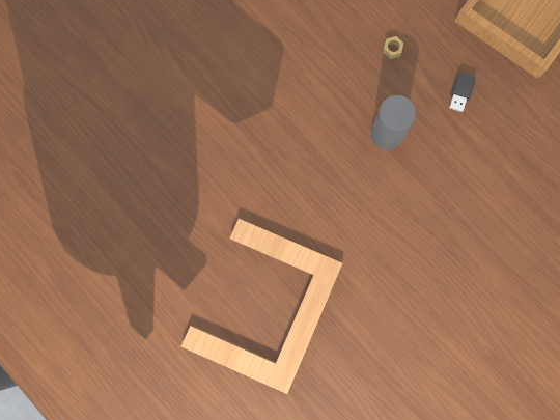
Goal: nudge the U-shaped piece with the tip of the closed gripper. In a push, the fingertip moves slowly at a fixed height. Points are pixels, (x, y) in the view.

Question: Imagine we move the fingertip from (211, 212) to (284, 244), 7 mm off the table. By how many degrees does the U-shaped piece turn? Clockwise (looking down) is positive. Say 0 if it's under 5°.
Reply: 24
